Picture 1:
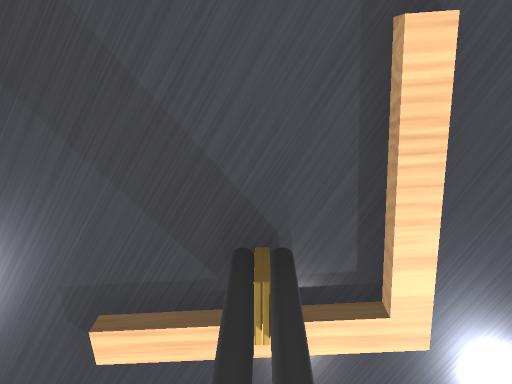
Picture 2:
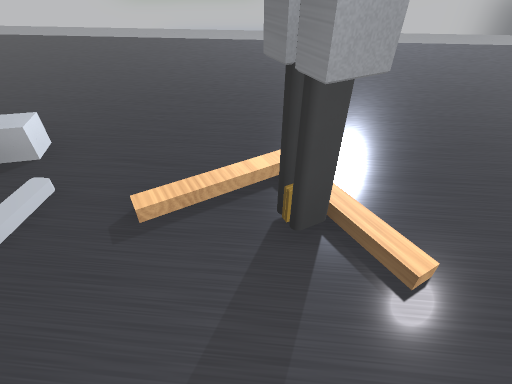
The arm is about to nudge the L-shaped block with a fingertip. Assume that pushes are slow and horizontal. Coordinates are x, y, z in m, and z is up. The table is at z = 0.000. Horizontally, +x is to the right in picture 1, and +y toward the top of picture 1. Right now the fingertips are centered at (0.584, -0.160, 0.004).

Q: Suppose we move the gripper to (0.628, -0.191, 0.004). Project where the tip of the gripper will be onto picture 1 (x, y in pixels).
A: (375, 346)

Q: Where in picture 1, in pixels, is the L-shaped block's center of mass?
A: (323, 269)

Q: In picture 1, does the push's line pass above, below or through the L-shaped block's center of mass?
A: Below it

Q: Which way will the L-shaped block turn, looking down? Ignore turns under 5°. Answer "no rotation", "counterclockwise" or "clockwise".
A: counterclockwise
